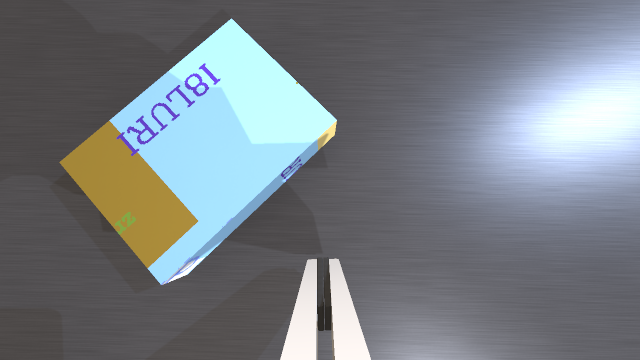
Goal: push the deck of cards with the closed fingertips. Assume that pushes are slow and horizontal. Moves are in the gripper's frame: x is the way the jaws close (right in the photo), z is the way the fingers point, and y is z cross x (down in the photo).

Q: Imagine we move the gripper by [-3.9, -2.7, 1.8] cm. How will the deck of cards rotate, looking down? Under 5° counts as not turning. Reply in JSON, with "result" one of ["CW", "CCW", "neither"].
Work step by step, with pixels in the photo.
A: The push goes from [323, 268] to [219, 183].
In the photo, it goes mostly left.
The center of mass is at [209, 147].
The push's line passes below the center of mass.
Pushing left, below the center of mass, turns it clockwise.
Answer: {"result": "CW"}

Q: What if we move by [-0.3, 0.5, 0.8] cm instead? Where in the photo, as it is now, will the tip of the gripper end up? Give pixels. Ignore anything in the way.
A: [316, 264]
